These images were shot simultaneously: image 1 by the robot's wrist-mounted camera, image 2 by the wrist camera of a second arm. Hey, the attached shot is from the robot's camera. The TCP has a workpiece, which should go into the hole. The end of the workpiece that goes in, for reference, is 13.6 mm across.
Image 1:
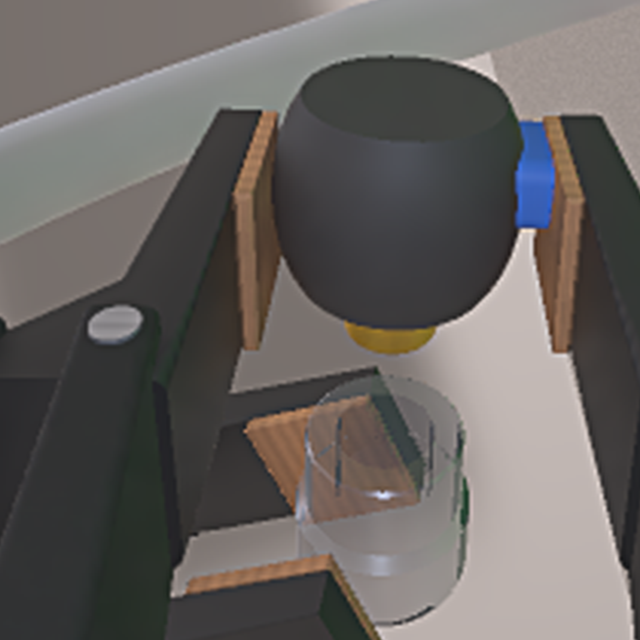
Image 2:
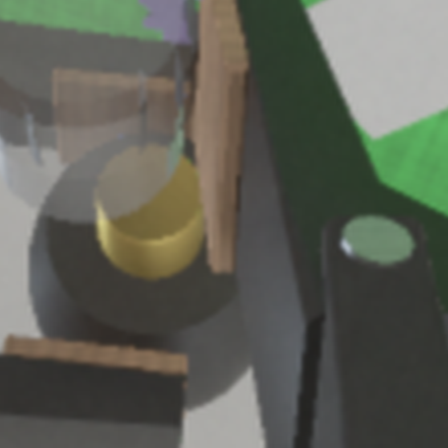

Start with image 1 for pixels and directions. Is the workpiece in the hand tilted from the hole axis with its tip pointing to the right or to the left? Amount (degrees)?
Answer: 1 deg left
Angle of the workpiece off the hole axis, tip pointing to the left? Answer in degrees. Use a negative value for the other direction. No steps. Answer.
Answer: 1
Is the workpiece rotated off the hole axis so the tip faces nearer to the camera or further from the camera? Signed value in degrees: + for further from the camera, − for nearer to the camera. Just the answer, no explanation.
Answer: -1
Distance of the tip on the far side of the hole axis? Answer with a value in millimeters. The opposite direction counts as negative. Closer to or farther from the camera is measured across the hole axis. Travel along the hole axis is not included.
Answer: 7.3
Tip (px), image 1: (390, 324)
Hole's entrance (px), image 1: (385, 429)
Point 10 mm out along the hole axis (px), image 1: (387, 373)
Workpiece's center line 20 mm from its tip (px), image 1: (398, 204)
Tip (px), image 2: (149, 191)
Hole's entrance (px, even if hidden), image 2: (87, 134)
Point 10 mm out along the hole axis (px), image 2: (90, 177)
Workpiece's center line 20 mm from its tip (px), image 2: (153, 262)
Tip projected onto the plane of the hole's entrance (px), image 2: (148, 138)
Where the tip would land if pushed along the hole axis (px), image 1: (388, 392)
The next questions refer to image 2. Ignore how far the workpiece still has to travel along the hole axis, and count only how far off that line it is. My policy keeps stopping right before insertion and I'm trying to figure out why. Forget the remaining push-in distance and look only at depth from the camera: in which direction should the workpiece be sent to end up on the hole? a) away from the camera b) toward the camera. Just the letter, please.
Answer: a
